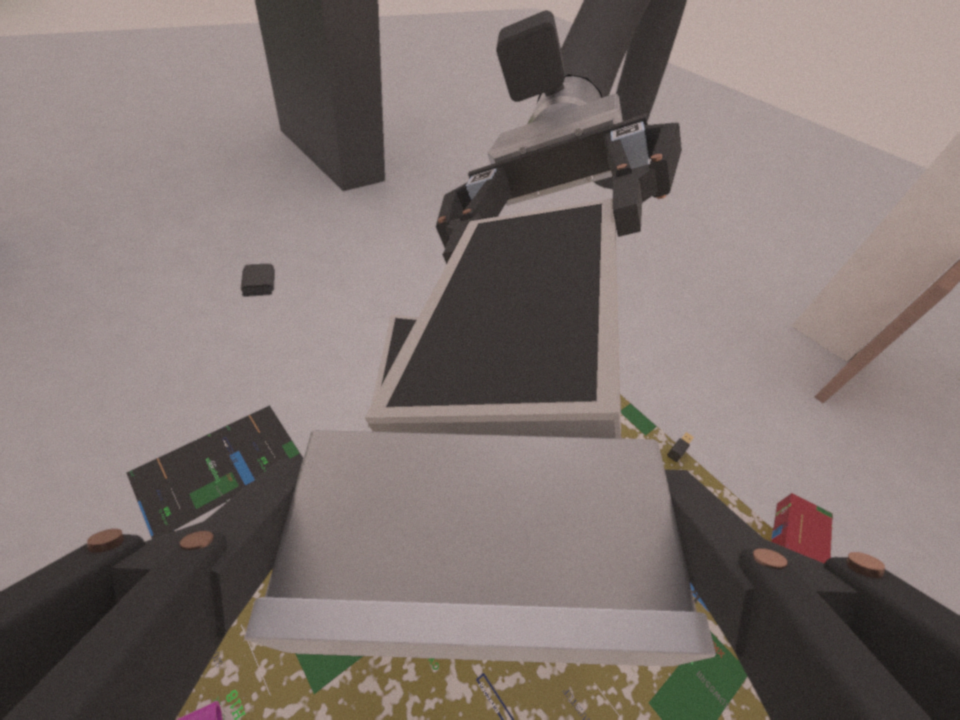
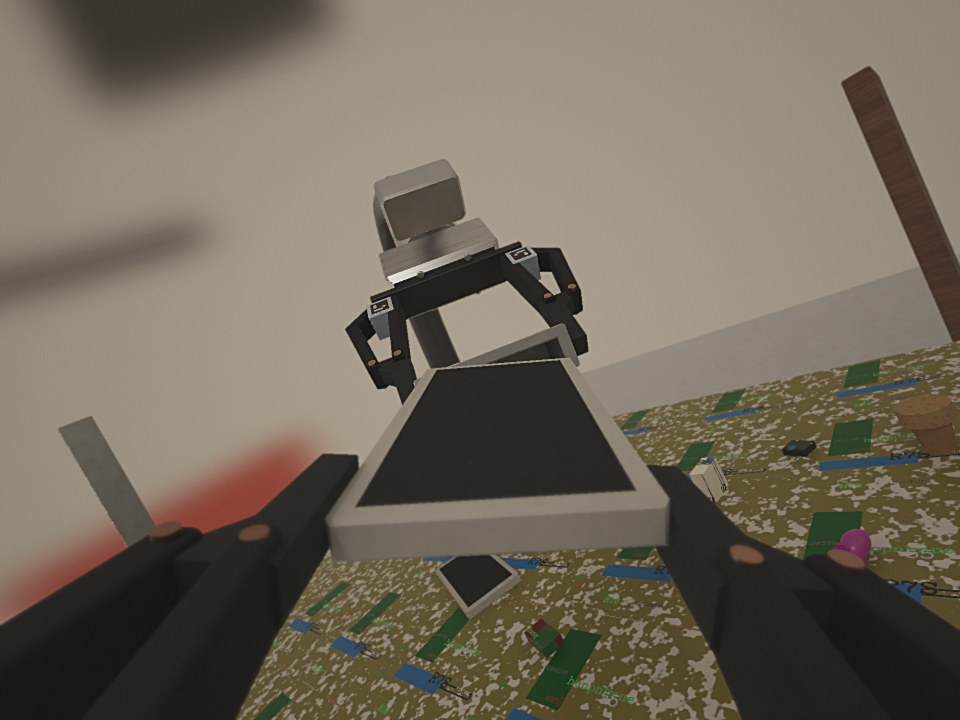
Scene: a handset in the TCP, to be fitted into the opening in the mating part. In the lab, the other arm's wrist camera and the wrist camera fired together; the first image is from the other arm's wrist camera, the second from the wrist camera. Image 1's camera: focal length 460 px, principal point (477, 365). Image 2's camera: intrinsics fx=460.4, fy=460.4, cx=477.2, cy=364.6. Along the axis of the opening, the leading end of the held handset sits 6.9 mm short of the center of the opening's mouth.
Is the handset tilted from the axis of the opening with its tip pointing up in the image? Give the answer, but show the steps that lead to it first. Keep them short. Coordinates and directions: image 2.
Tip at (498, 372)
50 mm back along its center line: (497, 404)
If it were straight, that would be at (511, 370)
The difference has a component of 33.8 px down in the image
At about 2.66 px/mm, that's 33.8 / 2.66 = 12.7 mm
Its rear end leans asin(12.7 / 50) = 15° that way, so its tip points up in the image
Answer: yes

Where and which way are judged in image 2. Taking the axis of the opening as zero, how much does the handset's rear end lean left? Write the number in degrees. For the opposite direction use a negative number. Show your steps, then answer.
Tip at (498, 372)
50 mm back along its center line: (497, 404)
If it were straight, that would be at (511, 370)
The difference has a component of 12.6 px left
At about 2.64 px/mm, that's 12.6 / 2.64 = 4.8 mm
Its rear end leans asin(4.8 / 50) = 6° that way, so its tip points right
Answer: 6

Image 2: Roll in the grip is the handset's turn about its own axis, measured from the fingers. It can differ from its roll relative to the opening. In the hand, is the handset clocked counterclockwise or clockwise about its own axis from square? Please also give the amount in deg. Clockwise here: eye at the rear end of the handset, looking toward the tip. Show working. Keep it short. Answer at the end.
Across its tip, its midline runs from (431, 378) to (567, 367)
Square in the fingers, that would run from (431, 371) to (567, 374)
So it's rolled about 6° counterclockwise
Answer: 6° counterclockwise

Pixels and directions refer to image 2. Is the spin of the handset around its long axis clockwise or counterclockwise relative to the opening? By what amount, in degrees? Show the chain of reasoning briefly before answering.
Across its tip, its midline runs from (431, 378) to (567, 367)
Matched to the opening, that would run from (436, 395) to (563, 349)
So it's rolled about 16° clockwise
Answer: 16° clockwise

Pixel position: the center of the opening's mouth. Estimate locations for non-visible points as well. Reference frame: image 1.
(482, 456)

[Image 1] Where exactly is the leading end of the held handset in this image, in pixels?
(483, 432)

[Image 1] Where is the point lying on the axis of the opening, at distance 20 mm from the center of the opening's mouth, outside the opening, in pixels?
(484, 390)

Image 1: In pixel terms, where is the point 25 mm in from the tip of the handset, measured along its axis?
(500, 369)

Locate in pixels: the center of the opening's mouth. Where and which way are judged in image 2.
(497, 373)

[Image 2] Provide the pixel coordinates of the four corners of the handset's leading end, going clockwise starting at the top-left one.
(430, 370), (566, 359), (567, 375), (432, 385)

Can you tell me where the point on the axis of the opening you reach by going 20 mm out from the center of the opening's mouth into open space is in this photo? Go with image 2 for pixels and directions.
(501, 372)

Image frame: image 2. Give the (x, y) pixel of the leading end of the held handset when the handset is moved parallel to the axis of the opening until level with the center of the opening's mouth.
(497, 373)

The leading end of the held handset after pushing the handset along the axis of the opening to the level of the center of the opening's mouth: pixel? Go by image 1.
(483, 456)
